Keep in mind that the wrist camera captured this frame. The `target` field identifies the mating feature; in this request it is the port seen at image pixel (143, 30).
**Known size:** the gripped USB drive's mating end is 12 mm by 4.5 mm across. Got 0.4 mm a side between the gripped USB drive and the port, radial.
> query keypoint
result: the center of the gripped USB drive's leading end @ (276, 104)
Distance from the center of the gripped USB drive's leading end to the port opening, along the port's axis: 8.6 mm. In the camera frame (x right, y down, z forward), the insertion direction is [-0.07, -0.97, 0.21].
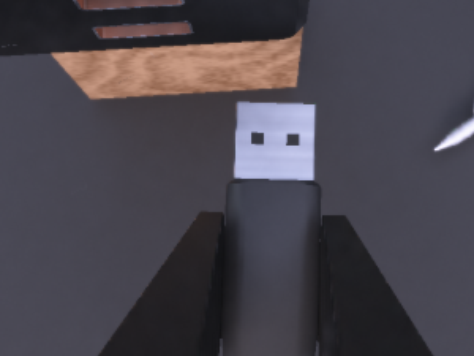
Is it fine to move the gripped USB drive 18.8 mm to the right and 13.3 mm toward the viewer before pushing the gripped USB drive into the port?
No. That move goes the wrong way. Swing the gripped USB drive's back end 5° to the right, pivoting on its tip. Move the gripped USB drive 18.8 mm to the left and 13.3 mm toward the viewer. Then guide it straight in.
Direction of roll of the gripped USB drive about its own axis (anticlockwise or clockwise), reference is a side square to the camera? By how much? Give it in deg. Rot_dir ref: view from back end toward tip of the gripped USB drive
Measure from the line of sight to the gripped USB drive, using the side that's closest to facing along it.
0°
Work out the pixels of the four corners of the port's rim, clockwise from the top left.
(94, 27), (187, 22), (190, 33), (101, 38)
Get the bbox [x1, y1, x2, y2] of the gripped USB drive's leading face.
[236, 100, 316, 108]
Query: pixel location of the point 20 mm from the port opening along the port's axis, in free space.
(148, 172)
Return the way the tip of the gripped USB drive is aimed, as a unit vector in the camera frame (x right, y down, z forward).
[0.03, -0.98, 0.20]
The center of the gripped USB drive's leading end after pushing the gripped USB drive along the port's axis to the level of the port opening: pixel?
(272, 50)
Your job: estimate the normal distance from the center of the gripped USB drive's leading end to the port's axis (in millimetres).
23.0 mm
